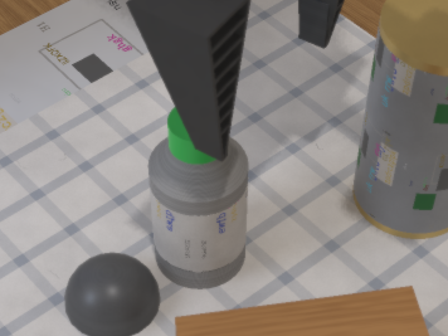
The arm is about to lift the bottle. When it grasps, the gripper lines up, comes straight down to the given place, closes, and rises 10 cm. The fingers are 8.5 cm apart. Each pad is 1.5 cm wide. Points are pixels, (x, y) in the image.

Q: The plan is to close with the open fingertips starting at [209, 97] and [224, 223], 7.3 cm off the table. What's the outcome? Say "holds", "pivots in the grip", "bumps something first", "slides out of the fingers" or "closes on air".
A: holds
